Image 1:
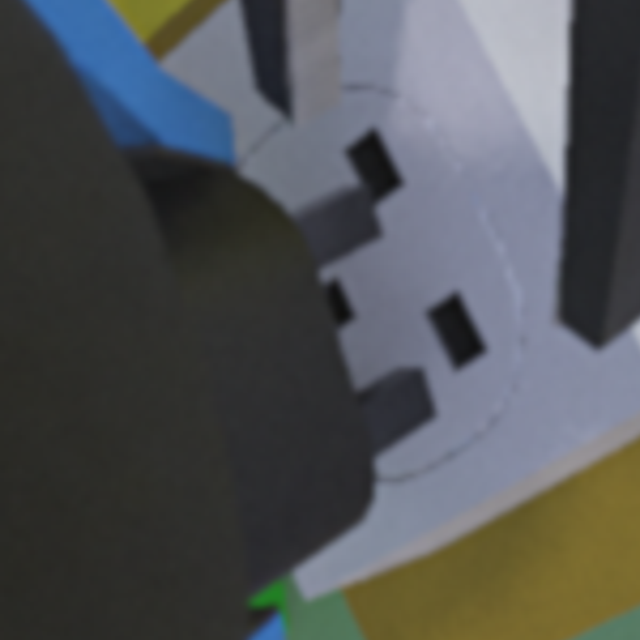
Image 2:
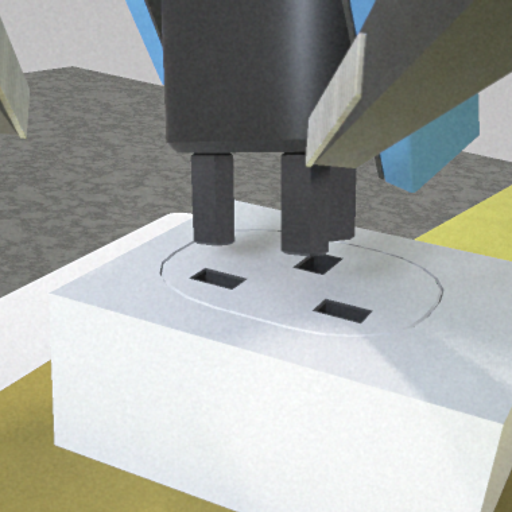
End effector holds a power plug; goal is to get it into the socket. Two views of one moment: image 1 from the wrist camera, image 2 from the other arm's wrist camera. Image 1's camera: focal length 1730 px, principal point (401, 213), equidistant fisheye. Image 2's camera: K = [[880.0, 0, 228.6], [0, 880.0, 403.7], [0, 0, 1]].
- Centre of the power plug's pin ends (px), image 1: (334, 305)
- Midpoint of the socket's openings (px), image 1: (361, 286)
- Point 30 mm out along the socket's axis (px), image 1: (185, 318)
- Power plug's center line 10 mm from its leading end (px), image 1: (277, 336)
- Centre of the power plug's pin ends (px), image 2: (299, 244)
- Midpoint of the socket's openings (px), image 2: (301, 276)
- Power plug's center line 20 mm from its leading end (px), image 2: (299, 118)
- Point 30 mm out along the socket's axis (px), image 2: (323, 91)
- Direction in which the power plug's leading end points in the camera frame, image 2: [0.02, 0.96, 0.28]
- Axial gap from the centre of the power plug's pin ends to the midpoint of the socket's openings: 5.1 mm
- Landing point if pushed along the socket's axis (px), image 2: (296, 272)
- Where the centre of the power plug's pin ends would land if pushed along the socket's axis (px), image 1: (361, 299)

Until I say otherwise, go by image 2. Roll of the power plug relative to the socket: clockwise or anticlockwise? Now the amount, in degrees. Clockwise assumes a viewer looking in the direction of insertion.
24 degrees clockwise

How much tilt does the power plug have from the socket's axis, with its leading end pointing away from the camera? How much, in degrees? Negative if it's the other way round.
-13

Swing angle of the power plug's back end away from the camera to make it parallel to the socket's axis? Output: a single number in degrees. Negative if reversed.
-13

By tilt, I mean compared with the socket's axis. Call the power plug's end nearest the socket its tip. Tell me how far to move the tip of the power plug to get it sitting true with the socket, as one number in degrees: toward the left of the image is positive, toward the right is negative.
6°

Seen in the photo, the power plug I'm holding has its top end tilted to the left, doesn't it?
Yes
